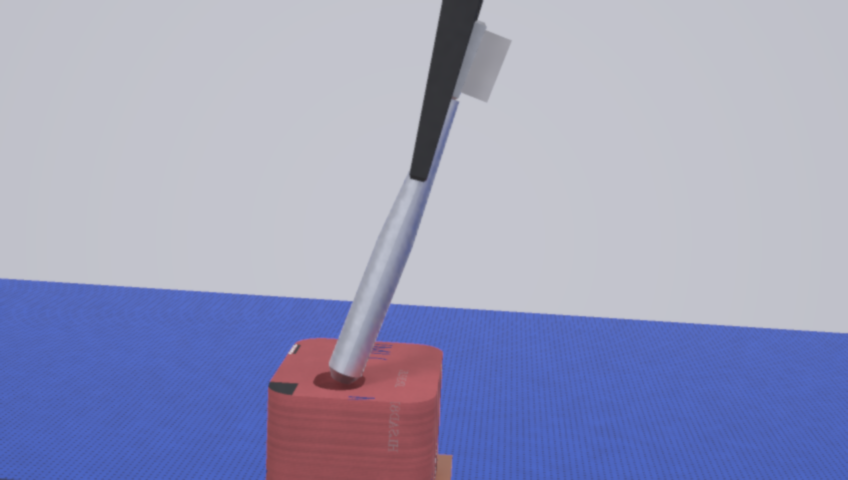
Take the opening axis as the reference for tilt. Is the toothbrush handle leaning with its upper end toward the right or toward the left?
Its upper end is leaning toward the right.
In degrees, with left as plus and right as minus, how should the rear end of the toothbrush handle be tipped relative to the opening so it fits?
+19°
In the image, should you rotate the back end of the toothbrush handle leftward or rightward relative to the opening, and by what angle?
Leftward, 19°
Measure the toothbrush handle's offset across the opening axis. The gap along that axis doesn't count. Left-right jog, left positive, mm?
1 mm
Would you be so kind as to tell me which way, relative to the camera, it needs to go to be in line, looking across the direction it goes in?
Away from the camera
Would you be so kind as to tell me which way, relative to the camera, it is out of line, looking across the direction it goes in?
Toward the camera
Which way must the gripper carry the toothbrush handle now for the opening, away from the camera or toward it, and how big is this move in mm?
Away from the camera, 2 mm.
